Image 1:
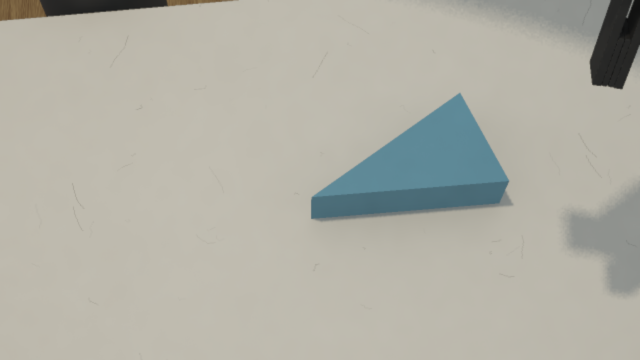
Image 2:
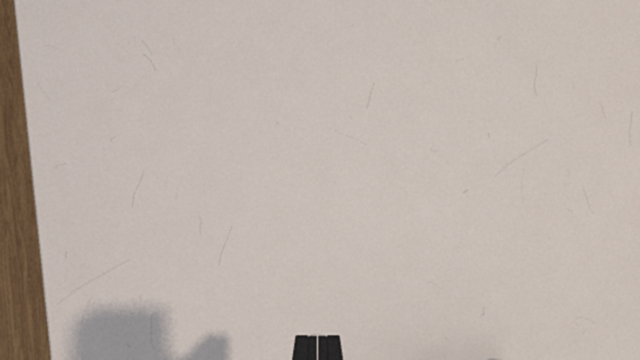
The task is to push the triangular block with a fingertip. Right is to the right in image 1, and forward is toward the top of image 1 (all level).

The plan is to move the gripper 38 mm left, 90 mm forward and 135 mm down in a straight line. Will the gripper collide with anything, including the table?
No
